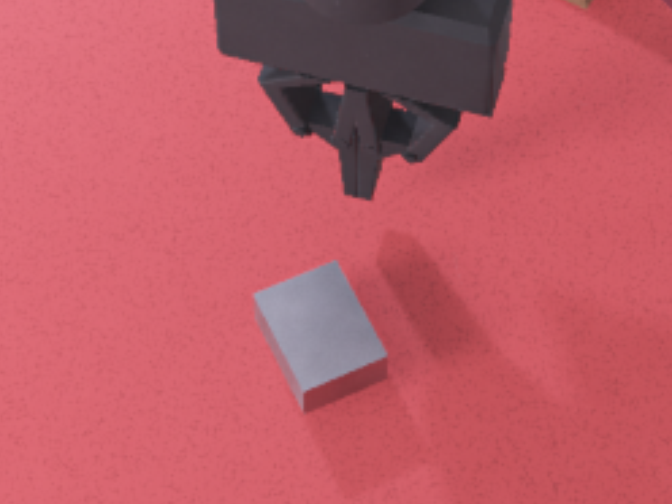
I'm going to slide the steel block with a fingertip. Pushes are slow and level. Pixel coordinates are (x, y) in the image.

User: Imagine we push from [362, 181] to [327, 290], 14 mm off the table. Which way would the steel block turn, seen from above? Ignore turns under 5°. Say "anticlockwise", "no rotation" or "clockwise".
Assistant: no rotation
